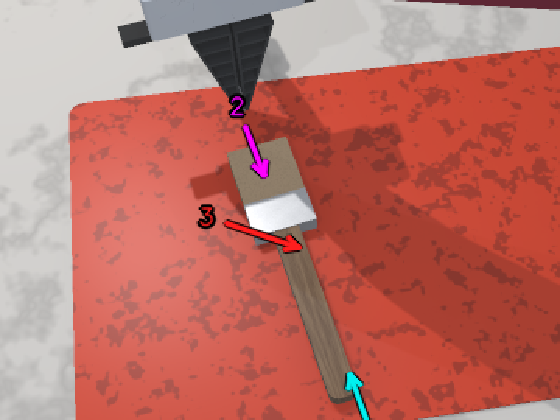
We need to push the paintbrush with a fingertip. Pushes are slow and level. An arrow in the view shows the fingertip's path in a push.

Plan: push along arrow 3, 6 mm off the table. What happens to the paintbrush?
It slides along with almost no turn.

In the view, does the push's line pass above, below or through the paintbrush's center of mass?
Through it

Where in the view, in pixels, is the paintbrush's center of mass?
[289, 240]

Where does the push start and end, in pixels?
From [226, 223] to [298, 247]
